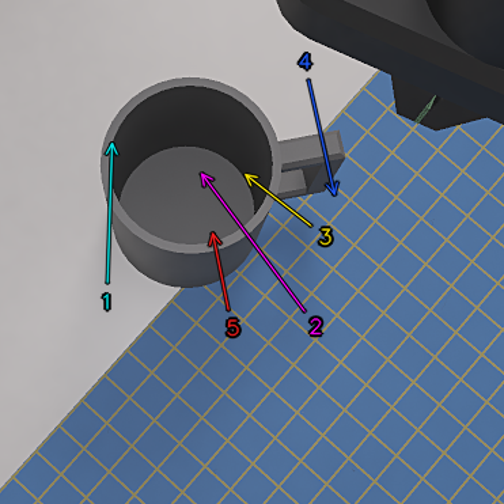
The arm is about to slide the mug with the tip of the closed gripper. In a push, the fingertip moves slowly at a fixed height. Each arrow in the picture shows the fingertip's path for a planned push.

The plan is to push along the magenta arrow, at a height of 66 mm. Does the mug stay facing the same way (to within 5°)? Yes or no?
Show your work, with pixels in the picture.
The push goes from (304, 311) to (202, 174).
In the picture, it goes mostly up.
The center of mass is at (202, 191). Projected to the push's height, it's at (204, 178).
The push's line passes through the center of mass.
Pushing up, through the center of mass, slides it with almost no turn.
Answer: Yes
